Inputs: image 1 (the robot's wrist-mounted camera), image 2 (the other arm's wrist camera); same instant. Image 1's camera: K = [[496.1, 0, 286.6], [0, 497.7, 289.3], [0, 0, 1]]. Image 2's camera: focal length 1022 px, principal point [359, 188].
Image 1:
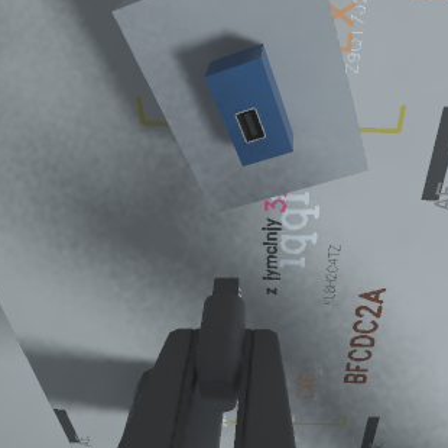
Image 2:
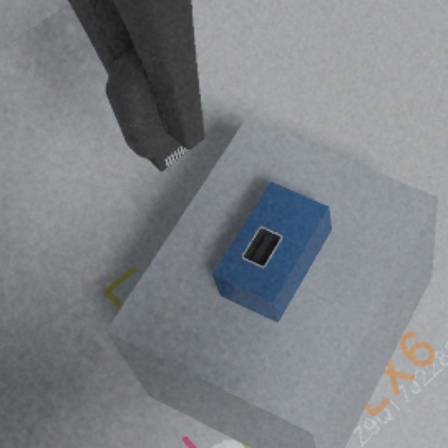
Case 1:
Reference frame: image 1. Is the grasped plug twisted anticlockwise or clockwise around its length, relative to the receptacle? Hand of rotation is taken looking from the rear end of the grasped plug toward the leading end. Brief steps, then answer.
Across its leading end, its midline runs from [216, 291] to [240, 291]
Matched to the receptacle, that would run from [217, 294] to [239, 288]
So it's rolled about 18° clockwise
=> clockwise
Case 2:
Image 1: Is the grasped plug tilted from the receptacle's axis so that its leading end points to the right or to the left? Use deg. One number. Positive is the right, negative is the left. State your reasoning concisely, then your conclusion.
Leading end at [228, 291]
30 mm back along its center line: [219, 376]
If it were straight, that would be at [216, 376]
The difference has a component of 3.5 px to the right
At about 4.21 px/mm, that's 3.5 / 4.21 = 0.8 mm
Its rear end leans asin(0.8 / 30) = 2° that way, so its leading end points to the left
=> -2
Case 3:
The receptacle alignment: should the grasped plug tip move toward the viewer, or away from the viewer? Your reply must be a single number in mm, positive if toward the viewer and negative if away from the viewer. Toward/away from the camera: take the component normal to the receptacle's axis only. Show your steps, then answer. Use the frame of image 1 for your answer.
Image 1: leading end at [228, 291], receptacle at [250, 125]
Image 2: leading end at [169, 150], receptacle at [262, 247]
Let g be the gap along the axis, d the offset away from image 1's camera, and s the offset to the right in image 1
s ≈ 0.6 mm
In image 1 it looks 45.1 mm out along the axis: 0.42 g + 0.91 d = 45.1
In image 2 it looks 27.7 mm out along the axis: 0.46 g - 0.29 d - 0.84 s = 27.7
Solving: g = 71.7 mm, d = 16.5 mm
=> 16.5
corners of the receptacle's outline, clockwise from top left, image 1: [235, 114], [254, 108], [265, 136], [246, 142]
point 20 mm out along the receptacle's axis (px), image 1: [246, 151]
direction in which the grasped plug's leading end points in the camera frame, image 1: [-0.02, -0.68, 0.74]
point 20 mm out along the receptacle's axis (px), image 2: [254, 215]
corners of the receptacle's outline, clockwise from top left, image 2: [260, 227], [281, 236], [263, 266], [242, 257]
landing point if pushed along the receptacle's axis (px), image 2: [216, 277]
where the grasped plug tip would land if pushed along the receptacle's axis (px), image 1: [246, 166]
